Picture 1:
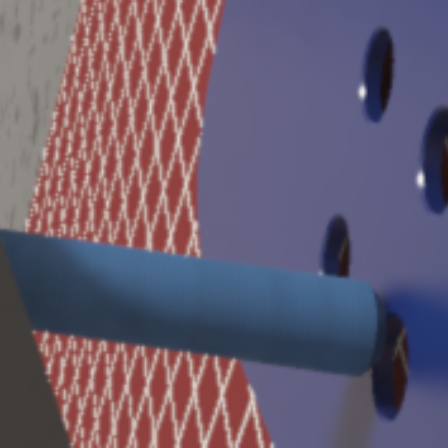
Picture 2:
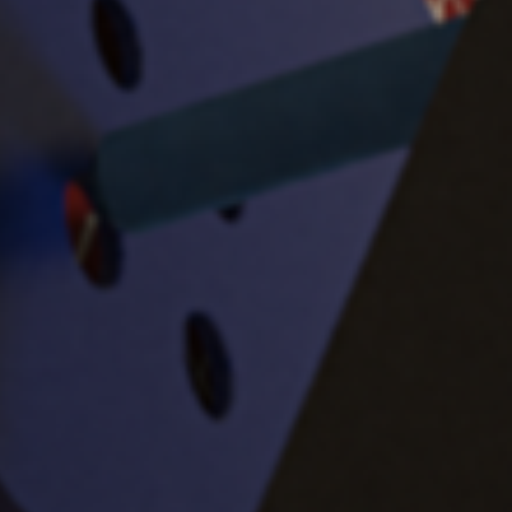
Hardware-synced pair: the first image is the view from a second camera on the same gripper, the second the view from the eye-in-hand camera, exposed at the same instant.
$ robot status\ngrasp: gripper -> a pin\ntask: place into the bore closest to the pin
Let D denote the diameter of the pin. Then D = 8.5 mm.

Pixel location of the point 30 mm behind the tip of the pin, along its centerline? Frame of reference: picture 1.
(48, 283)
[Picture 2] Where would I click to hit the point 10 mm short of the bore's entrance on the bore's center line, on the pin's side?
(209, 194)
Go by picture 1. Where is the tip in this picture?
(375, 330)
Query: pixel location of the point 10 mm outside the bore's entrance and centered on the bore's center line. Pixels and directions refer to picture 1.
(278, 352)
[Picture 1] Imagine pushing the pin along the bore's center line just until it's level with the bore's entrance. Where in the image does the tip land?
(377, 331)
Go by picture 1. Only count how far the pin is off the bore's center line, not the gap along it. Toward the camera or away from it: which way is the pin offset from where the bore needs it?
Away
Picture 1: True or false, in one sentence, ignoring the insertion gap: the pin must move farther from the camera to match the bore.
False, it must not move farther from the camera.
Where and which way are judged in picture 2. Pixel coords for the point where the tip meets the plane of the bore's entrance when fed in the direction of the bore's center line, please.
(106, 188)
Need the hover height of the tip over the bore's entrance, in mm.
0.2 mm
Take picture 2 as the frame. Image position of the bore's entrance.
(95, 230)
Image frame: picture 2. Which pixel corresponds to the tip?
(108, 187)
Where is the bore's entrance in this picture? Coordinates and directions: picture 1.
(389, 366)
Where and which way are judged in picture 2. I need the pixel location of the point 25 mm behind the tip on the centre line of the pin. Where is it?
(391, 94)
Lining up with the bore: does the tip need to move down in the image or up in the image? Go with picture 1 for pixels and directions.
Down
